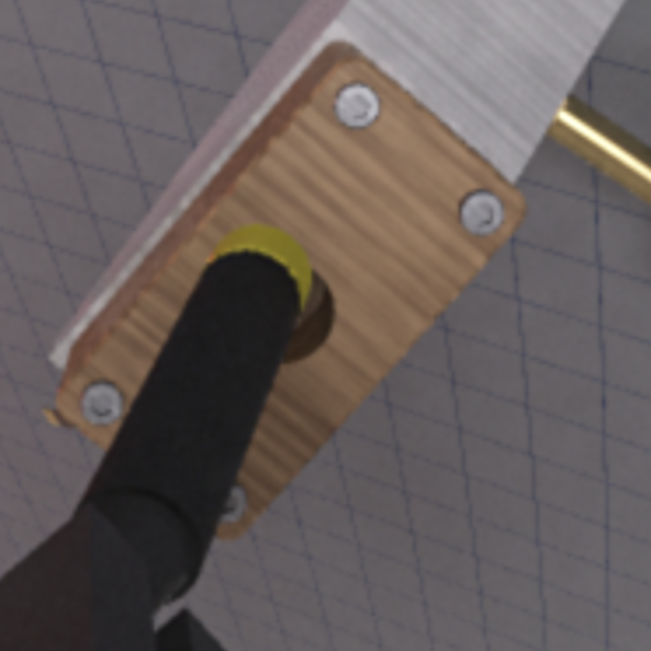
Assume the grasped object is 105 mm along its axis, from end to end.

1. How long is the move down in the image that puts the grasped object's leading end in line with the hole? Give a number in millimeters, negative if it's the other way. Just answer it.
+6.1
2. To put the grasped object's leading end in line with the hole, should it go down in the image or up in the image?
down
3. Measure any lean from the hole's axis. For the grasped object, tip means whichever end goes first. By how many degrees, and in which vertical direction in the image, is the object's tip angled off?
9° up
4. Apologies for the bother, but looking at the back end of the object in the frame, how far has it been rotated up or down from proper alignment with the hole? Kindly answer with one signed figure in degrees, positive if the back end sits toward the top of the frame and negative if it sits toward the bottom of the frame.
-9°
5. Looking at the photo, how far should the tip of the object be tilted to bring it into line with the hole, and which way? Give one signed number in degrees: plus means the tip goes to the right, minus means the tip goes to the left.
-11°
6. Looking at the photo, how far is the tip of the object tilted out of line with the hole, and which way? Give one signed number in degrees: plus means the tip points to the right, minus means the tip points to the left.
11°
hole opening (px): (281, 311)
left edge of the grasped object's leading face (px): (218, 266)
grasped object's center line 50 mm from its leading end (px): (187, 432)
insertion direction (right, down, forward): [0.05, -0.35, 0.94]
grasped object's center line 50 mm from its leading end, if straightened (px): (274, 365)
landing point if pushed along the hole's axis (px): (260, 266)
